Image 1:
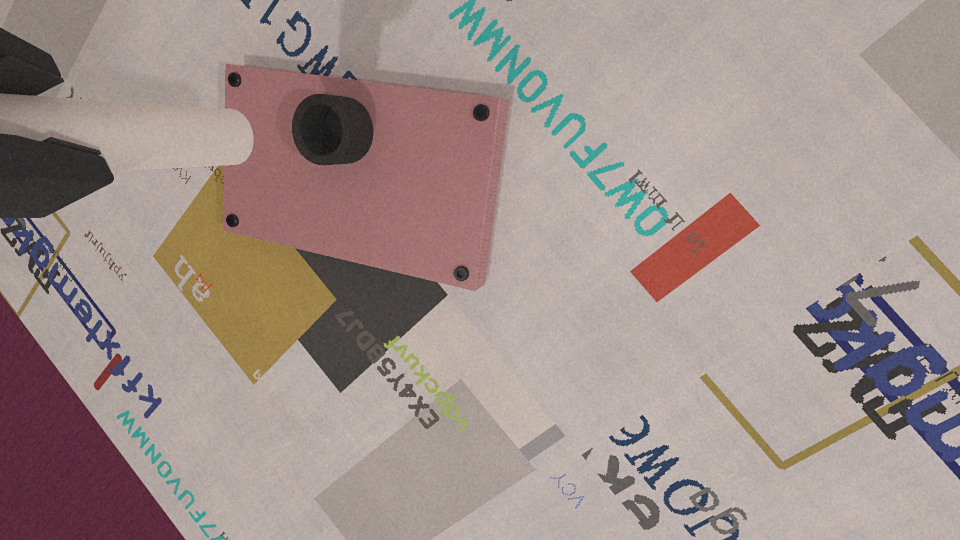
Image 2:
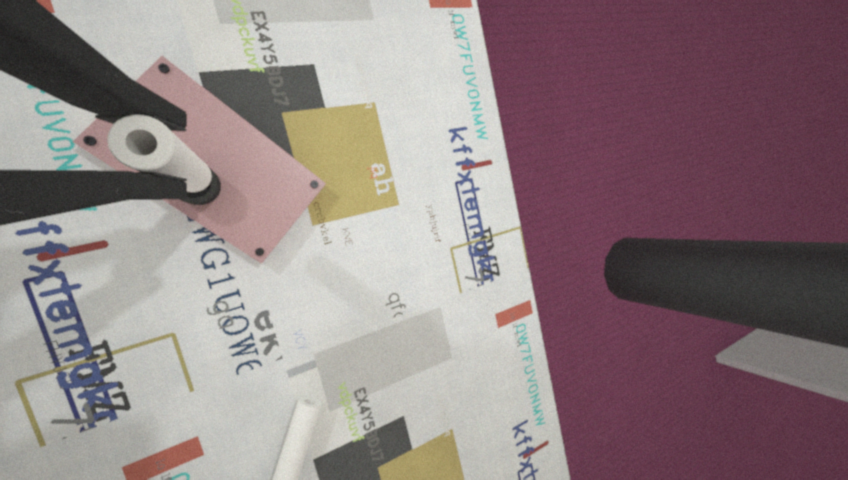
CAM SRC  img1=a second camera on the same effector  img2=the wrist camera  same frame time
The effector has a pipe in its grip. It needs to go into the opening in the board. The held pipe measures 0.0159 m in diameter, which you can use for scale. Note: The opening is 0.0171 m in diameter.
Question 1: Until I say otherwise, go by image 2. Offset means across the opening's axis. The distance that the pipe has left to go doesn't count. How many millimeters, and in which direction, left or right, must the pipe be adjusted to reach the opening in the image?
5.5 mm, left

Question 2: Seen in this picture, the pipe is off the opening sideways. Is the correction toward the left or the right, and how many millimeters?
Toward the left, 5.5 mm
